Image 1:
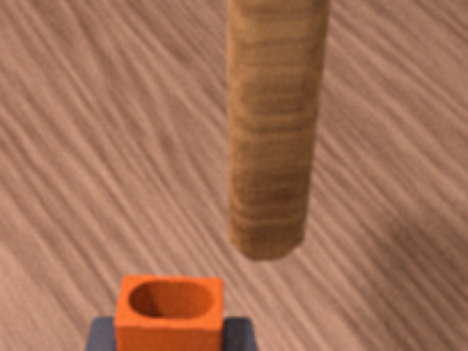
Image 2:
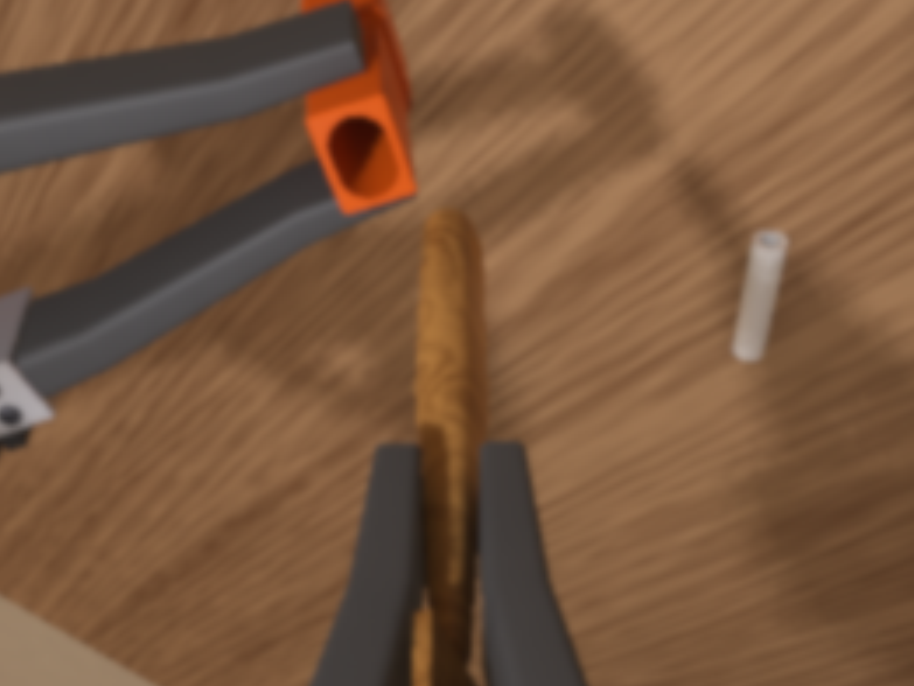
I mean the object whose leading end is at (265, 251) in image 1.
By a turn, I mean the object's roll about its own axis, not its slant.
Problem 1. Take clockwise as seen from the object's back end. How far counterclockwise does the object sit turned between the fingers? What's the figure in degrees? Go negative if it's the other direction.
19

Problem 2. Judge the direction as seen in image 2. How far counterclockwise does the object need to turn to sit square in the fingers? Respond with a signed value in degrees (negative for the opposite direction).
-19
